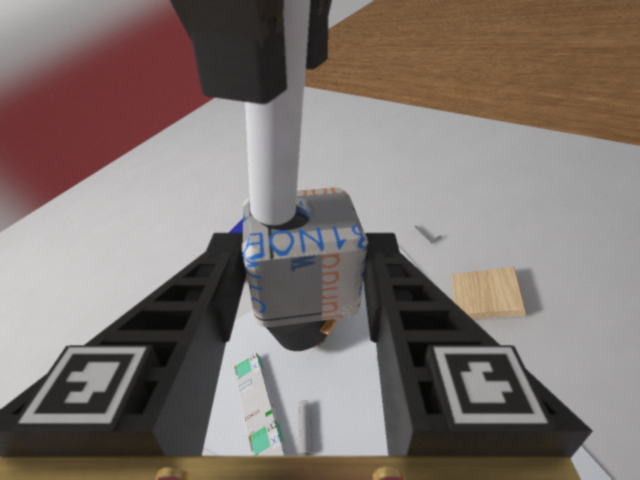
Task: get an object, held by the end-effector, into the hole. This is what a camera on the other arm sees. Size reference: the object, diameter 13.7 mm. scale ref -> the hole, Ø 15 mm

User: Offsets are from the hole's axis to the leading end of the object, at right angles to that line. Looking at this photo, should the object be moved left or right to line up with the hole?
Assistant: It should be moved right.
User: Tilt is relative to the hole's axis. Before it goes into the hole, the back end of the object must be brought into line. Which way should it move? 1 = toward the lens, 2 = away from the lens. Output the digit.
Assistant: 2
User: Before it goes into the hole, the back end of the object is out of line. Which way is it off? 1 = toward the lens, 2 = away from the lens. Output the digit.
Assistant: 1
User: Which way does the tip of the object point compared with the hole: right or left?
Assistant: Left
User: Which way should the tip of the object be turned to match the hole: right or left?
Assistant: Right
